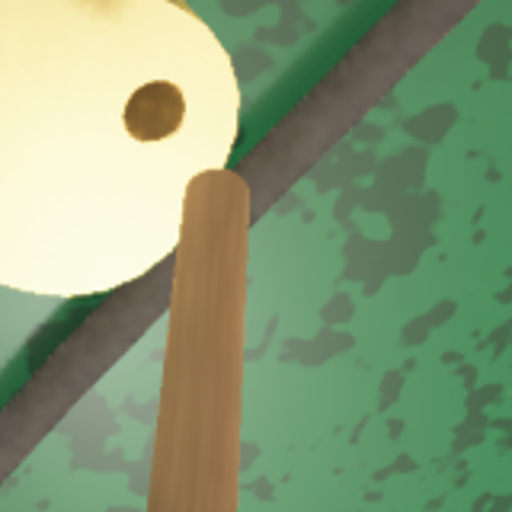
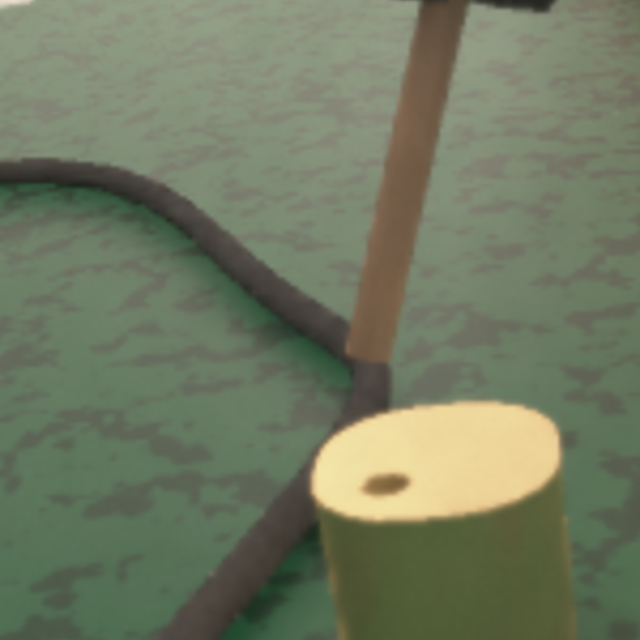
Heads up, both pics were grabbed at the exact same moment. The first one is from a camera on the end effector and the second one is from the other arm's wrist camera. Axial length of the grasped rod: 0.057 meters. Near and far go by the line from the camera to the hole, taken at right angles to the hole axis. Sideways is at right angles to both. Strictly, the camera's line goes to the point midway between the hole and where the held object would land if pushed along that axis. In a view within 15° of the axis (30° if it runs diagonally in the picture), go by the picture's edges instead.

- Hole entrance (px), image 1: (155, 112)
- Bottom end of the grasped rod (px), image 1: (216, 196)
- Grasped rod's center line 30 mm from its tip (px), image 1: (193, 496)
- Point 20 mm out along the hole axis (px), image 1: (240, 233)
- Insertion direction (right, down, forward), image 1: [-0.27, -0.60, 0.76]
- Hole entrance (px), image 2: (385, 484)
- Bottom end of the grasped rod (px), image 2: (367, 357)
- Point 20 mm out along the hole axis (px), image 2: (360, 312)
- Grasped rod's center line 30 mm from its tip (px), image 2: (428, 74)
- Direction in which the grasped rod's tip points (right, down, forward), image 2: [-0.23, 0.93, 0.30]
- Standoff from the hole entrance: 15.0 mm
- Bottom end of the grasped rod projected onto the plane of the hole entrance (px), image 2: (386, 484)
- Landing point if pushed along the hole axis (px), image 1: (155, 110)
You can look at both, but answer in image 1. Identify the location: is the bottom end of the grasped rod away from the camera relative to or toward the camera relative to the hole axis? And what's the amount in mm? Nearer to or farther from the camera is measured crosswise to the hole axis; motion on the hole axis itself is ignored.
Toward, 0.2 mm
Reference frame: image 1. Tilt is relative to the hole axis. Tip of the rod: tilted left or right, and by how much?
Right by 20°
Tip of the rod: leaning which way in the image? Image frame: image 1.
Right
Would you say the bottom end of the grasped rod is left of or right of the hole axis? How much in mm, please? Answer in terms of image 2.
Right, 0.1 mm
